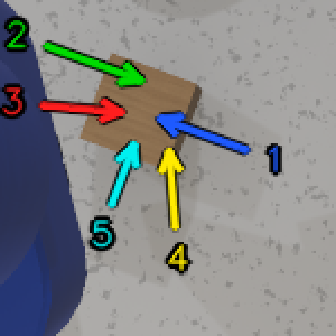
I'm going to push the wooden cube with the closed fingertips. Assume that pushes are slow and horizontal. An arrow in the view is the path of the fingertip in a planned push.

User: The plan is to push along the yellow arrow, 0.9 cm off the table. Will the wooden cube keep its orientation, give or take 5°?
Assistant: No
